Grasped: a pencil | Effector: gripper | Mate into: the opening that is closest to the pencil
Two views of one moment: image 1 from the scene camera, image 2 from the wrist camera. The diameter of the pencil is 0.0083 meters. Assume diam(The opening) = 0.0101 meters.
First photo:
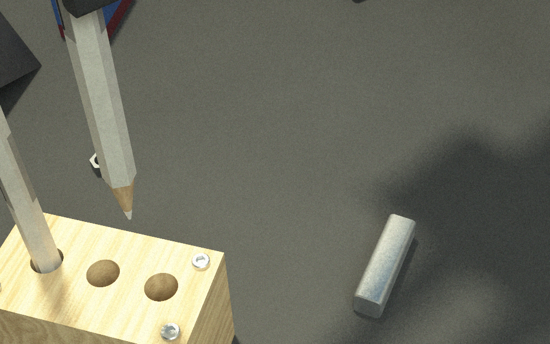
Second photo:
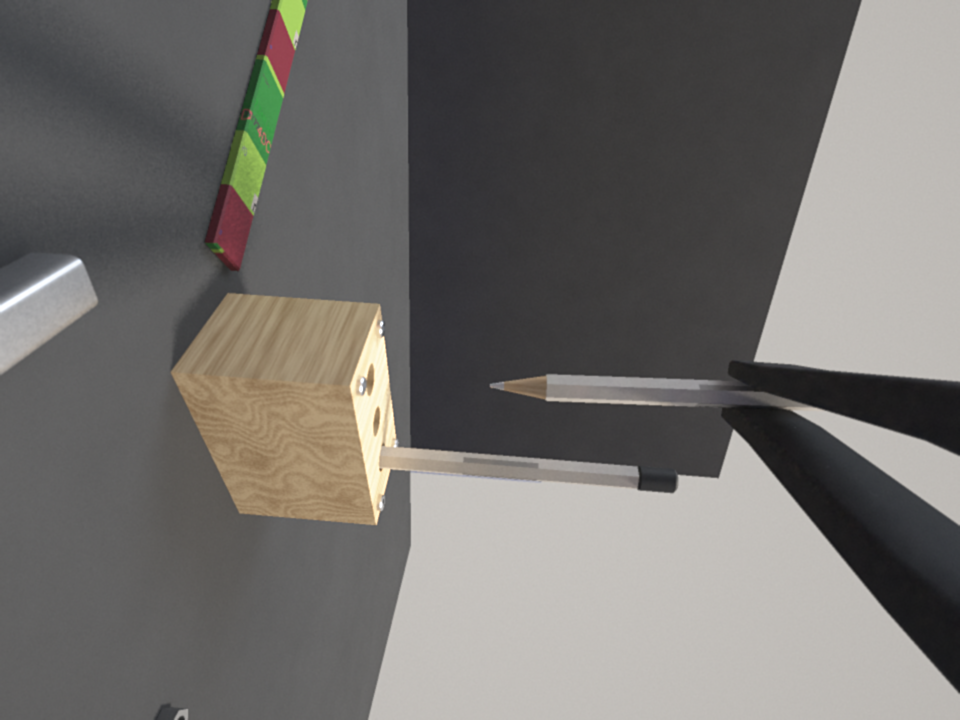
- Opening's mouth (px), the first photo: (161, 286)
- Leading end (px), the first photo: (129, 218)
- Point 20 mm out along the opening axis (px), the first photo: (151, 246)
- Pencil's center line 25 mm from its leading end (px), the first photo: (114, 154)
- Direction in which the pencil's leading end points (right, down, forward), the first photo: [0.00, 0.65, 0.76]
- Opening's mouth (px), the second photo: (370, 379)
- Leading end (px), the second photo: (490, 385)
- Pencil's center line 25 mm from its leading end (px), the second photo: (572, 388)
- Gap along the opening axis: 35.9 mm
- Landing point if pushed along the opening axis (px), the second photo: (373, 376)
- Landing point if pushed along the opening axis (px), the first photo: (150, 295)
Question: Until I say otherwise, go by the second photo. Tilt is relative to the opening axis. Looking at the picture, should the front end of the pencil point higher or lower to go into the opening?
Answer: higher
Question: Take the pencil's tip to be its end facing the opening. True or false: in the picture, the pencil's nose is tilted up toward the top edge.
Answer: False
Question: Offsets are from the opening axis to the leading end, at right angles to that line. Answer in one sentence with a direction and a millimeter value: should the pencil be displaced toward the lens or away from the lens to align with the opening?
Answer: It should be displaced 3.9 mm toward the lens.
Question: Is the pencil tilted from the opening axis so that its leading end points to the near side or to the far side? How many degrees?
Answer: Far side, 0.6°
